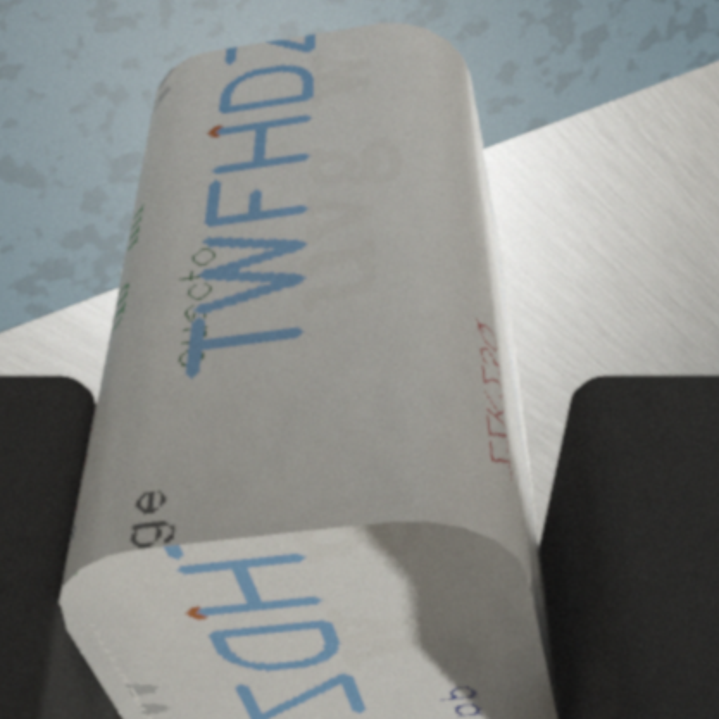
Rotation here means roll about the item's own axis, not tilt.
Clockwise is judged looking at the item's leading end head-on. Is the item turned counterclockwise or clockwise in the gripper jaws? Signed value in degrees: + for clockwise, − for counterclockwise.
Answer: 11.8
